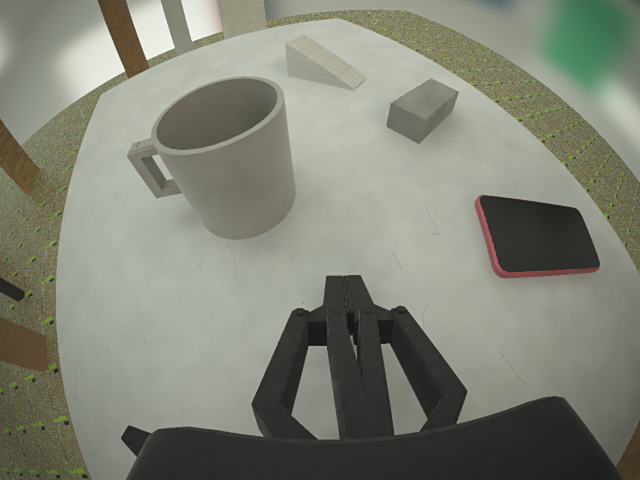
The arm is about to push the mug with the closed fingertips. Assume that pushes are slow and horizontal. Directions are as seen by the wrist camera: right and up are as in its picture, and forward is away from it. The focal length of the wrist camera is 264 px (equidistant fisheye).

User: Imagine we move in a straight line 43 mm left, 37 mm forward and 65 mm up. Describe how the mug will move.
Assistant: It slides, and turns counterclockwise by about 20° (seen from above).

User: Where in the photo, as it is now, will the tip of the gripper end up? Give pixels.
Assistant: (280, 187)
